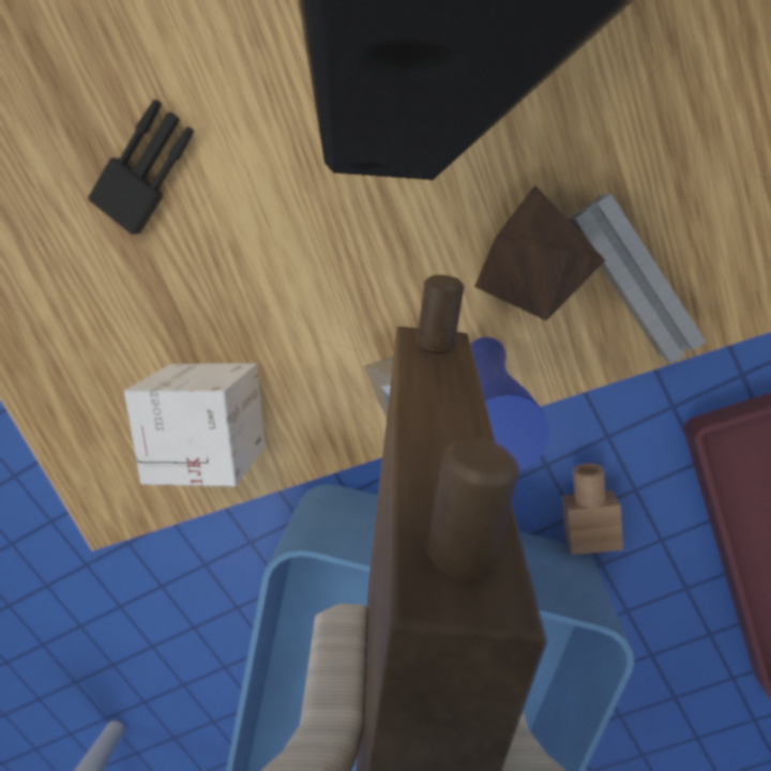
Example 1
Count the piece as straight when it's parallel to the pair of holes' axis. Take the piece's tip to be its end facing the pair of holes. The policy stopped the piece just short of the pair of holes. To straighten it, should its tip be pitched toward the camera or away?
Its tip should be pitched away from the camera.
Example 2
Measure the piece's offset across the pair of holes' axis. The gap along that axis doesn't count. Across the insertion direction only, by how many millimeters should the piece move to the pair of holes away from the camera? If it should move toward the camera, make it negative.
+1.6 mm
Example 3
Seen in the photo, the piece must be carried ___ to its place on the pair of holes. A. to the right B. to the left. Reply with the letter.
B
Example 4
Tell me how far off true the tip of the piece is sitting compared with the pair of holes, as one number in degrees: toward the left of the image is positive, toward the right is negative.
-3°
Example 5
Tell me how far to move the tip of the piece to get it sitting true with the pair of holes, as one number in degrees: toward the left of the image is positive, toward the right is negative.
3°
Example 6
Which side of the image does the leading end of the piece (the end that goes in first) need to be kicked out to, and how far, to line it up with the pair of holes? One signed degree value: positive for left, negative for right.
3°
